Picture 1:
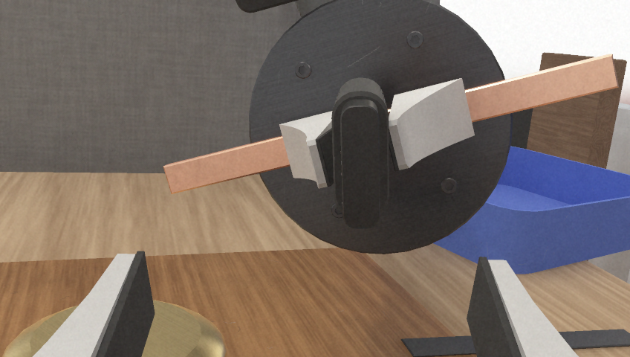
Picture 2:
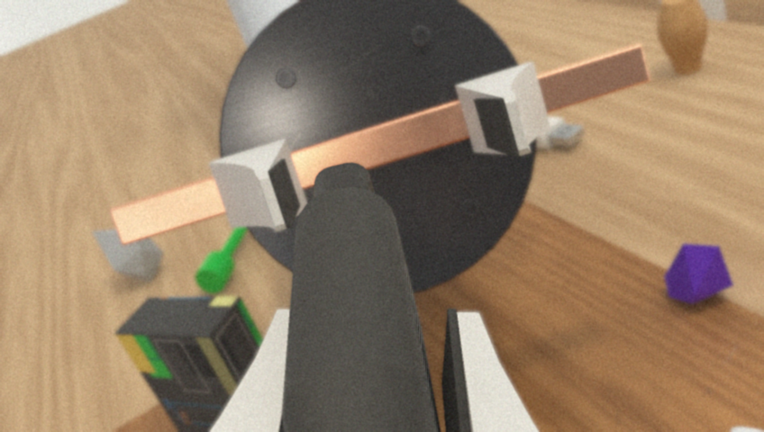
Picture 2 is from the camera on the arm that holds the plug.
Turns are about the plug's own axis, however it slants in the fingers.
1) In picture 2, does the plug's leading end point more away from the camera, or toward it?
Away

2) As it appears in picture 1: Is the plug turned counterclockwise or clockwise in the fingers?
Clockwise
